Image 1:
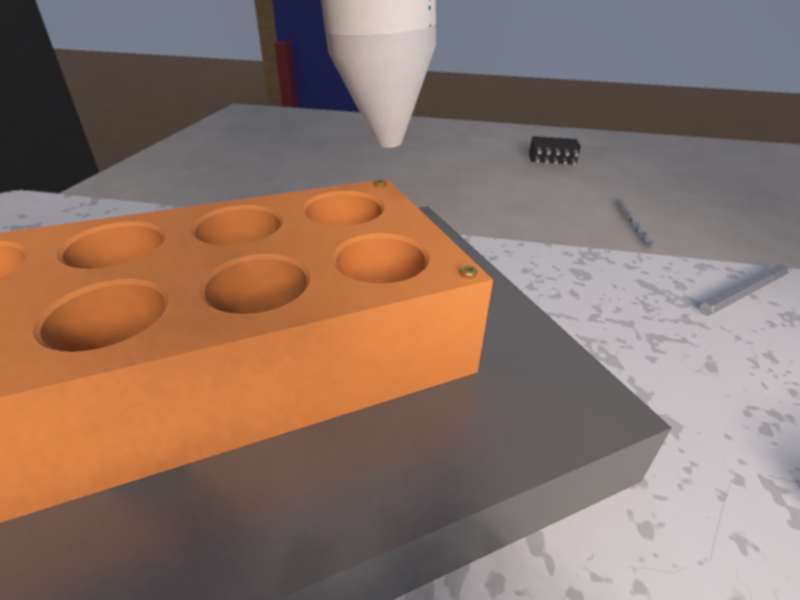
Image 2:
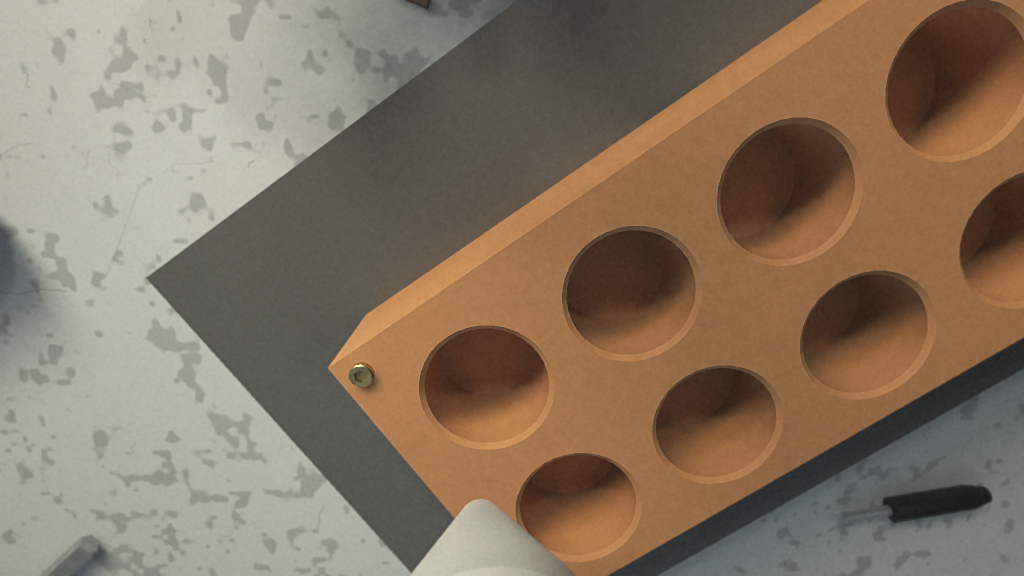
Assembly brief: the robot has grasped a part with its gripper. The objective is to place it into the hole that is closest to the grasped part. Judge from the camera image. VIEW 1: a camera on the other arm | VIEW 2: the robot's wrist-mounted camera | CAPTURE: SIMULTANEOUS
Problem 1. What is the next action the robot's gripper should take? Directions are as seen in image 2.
Tilt the part's back end 4° left and 2° away from the camera, pivoting on its leading end. Shift the part 8.7 mm toward the camera. Then push it straight in.
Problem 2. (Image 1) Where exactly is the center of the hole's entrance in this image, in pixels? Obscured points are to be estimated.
(381, 256)
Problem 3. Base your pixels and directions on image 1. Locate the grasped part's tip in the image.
(389, 143)
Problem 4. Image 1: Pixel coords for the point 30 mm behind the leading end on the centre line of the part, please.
(380, 26)
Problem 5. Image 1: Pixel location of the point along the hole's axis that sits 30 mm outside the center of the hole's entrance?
(380, 165)
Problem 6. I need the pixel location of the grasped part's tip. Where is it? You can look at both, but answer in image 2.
(480, 516)
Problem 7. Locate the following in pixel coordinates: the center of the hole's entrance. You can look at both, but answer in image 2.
(486, 389)
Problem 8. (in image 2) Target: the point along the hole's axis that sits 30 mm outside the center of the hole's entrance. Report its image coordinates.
(483, 462)
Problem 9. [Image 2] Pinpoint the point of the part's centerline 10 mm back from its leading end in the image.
(483, 554)
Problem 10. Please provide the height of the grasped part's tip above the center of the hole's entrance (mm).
33.5 mm
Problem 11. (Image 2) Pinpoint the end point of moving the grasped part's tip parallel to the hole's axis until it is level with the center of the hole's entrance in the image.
(484, 423)
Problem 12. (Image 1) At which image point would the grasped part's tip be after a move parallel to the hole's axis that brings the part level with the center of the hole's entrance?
(388, 243)
